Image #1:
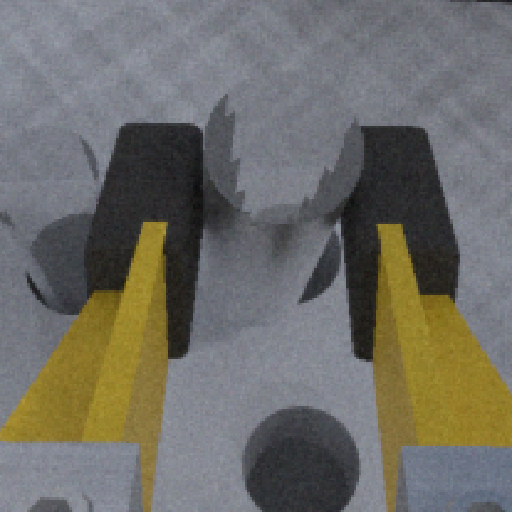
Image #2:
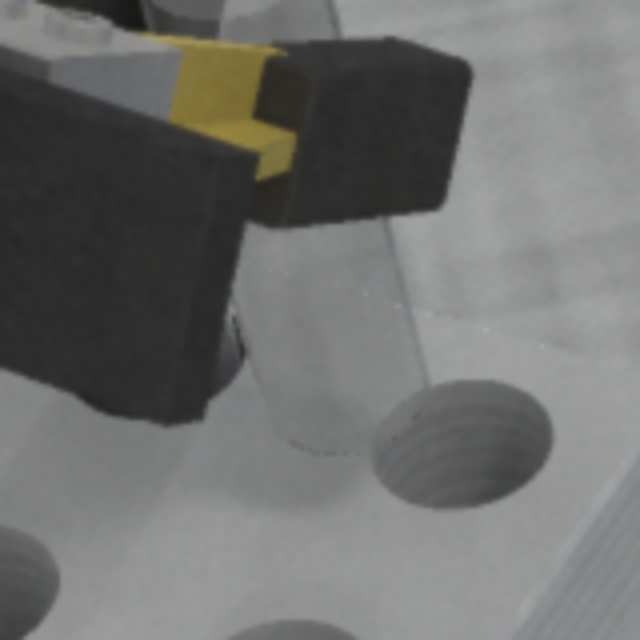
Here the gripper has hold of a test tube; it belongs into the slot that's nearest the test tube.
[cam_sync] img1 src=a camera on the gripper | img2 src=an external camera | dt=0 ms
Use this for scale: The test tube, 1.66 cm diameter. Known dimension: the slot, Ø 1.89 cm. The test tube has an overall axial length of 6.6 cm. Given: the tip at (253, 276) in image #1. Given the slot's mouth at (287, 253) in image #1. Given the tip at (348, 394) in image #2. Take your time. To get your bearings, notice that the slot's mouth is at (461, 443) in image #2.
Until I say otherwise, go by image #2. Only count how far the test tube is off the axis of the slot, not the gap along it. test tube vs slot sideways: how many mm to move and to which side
10 mm, right
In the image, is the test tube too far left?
Yes
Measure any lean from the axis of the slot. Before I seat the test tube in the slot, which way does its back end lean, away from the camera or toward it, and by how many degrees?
Toward the camera, by 8 degrees.
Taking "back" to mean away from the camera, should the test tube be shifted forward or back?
back
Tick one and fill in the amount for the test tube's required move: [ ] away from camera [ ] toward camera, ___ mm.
Away from camera, 3 mm
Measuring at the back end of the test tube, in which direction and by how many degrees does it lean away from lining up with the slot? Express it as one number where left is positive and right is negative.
+2°
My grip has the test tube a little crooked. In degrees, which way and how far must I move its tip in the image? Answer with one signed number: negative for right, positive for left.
2°
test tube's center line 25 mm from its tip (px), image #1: (261, 239)
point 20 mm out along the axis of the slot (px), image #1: (289, 209)
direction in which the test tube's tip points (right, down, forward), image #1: [-0.07, 0.32, 0.94]
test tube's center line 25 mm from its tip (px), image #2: (304, 237)
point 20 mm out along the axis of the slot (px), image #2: (434, 302)
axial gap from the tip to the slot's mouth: 13 mm
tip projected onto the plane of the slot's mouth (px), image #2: (366, 482)
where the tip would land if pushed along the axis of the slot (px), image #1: (253, 300)
